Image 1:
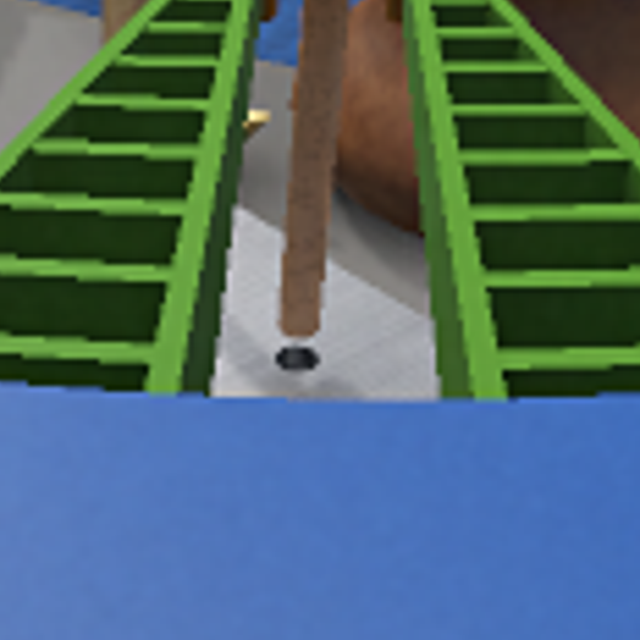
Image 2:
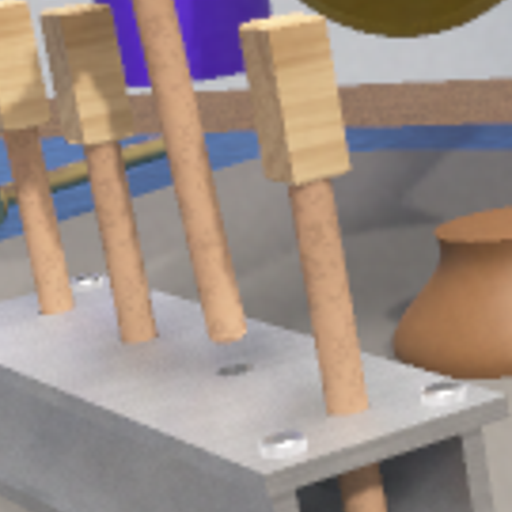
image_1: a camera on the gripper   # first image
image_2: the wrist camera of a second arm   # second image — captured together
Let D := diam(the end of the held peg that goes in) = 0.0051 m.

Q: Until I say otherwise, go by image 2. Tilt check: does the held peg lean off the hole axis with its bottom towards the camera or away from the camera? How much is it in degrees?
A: Towards, 1 deg
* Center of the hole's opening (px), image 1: [297, 358]
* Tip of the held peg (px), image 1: [297, 331]
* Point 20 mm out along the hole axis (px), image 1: [301, 221]
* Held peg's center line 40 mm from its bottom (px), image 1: [323, 31]
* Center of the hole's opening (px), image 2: [235, 370]
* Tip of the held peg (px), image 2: [229, 339]
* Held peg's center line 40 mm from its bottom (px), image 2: [161, 39]
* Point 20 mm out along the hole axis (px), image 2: [207, 223]
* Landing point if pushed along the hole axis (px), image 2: [235, 370]
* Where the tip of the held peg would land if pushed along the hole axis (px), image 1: [297, 358]
